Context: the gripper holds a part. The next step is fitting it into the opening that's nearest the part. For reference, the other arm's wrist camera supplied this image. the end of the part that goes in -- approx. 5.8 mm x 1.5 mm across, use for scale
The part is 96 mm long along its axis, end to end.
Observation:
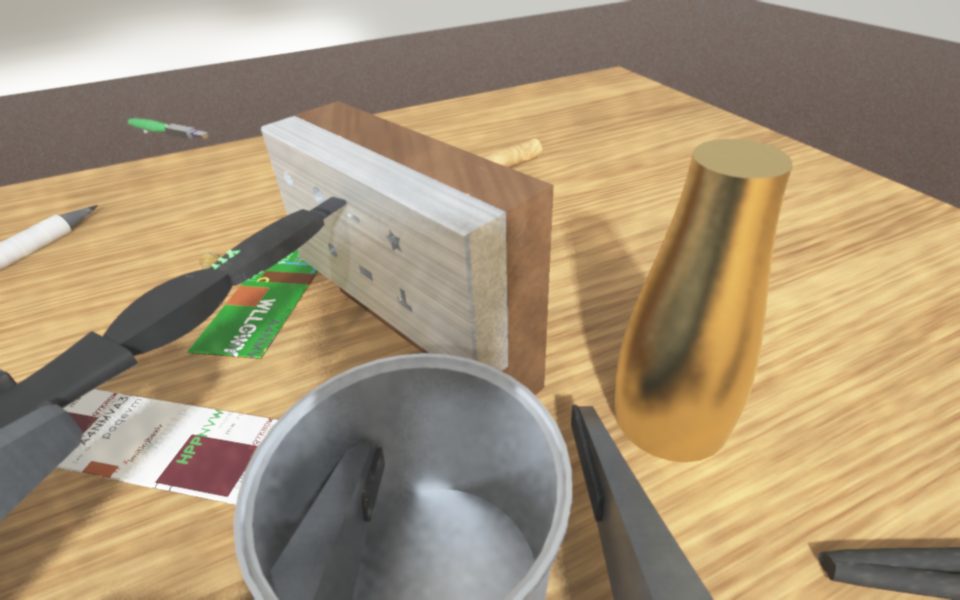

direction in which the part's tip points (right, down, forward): [0.48, -0.55, 0.68]
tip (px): [339, 200]

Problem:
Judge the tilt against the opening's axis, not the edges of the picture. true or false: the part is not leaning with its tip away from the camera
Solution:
false

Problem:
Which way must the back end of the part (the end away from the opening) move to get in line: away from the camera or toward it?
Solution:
Away from the camera

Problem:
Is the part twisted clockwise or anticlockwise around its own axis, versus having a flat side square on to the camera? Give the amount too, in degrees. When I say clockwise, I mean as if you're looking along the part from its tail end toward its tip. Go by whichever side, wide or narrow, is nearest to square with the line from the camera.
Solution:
34.8° clockwise
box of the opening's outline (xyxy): [347, 212, 360, 223]
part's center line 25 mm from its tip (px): [272, 243]
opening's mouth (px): [353, 217]

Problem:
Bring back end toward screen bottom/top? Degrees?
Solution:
Toward screen top, 7.6°

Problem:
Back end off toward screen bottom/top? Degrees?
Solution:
Toward screen bottom, 7.6°

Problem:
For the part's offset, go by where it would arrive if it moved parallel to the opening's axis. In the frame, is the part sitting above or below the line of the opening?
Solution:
Above

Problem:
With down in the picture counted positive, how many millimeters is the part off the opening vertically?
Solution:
-6 mm
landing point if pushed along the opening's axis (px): [343, 198]
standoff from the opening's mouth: 1 mm
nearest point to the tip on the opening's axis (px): [349, 219]

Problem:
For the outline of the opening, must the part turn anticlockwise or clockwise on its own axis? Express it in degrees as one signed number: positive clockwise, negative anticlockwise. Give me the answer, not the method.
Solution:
0.0
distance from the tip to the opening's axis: 6 mm
